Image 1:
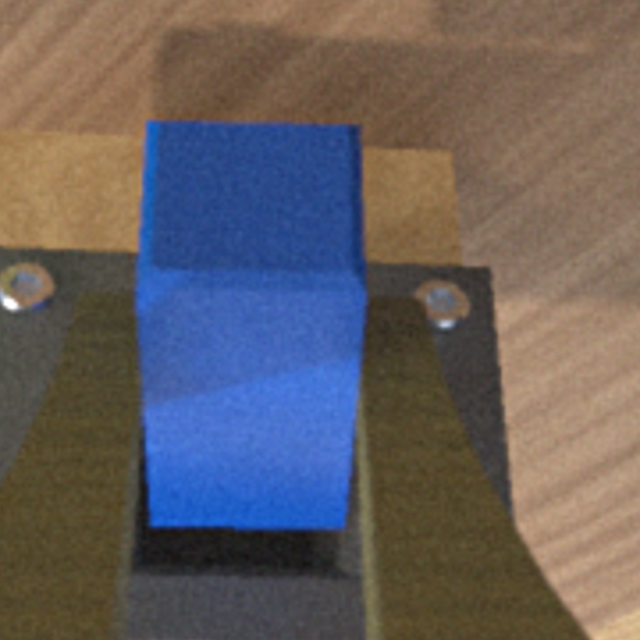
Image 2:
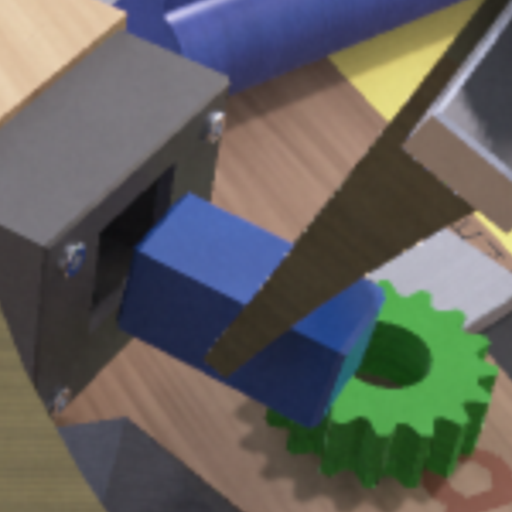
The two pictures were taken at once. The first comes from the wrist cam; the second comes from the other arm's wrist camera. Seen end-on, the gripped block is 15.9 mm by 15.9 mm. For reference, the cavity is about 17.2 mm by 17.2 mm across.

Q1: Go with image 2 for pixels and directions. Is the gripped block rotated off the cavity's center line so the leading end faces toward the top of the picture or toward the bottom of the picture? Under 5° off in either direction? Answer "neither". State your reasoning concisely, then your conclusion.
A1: Leading end at (147, 257)
30 mm back along its center line: (332, 351)
If it were straight, that would be at (328, 347)
The difference has a component of 2.1 px toward the bottom of the picture
At about 7.09 px/mm, that's 2.1 / 7.09 = 0.3 mm
Its back end leans asin(0.3 / 30) = 1° that way, so its leading end points toward the top of the picture
Final answer: neither
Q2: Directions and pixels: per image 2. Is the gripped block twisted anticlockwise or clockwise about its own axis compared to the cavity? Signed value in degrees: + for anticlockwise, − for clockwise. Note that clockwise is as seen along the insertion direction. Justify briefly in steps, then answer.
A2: Across its leading end, its midline runs from (138, 291) to (157, 223)
Matched to the cavity, that would run from (139, 290) to (156, 224)
So it's rolled about 2° clockwise
Final answer: -2
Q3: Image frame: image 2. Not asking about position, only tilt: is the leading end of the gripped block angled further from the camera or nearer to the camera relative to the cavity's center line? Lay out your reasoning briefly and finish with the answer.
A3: If it were straight, the gripped block would be seen about 70° from end-on
It's seen about 77° from end-on
Its back end leans 77 - 70 = 7° further from the camera, so its leading end points nearer to the camera
Final answer: Nearer
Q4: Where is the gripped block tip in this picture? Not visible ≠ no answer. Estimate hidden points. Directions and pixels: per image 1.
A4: (249, 453)
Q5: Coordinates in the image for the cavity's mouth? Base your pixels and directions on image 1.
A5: (240, 469)
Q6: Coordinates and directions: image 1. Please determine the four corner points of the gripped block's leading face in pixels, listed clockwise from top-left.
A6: (170, 385), (329, 388), (332, 524), (163, 522)
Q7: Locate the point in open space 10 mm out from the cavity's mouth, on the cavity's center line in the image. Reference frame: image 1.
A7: (251, 412)
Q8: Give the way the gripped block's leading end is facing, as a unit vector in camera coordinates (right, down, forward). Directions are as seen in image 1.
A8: [-0.04, 0.58, 0.81]
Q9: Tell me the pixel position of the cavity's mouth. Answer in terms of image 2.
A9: (132, 248)
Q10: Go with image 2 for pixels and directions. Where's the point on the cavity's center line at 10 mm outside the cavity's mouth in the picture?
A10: (189, 276)
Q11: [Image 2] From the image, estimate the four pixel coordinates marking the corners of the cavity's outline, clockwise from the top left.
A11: (105, 234), (169, 174), (157, 260), (95, 321)
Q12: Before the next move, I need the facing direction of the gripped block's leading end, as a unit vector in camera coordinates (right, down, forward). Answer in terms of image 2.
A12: [-0.84, -0.45, 0.32]
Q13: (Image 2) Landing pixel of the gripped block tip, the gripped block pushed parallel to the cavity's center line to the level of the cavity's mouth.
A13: (130, 249)
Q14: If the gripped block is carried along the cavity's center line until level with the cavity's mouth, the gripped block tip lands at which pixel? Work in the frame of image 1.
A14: (245, 469)
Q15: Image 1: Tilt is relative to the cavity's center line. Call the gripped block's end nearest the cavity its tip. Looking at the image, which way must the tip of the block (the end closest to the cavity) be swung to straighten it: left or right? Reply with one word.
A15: left
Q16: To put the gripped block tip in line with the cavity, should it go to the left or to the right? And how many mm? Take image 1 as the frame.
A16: 0.4 mm left
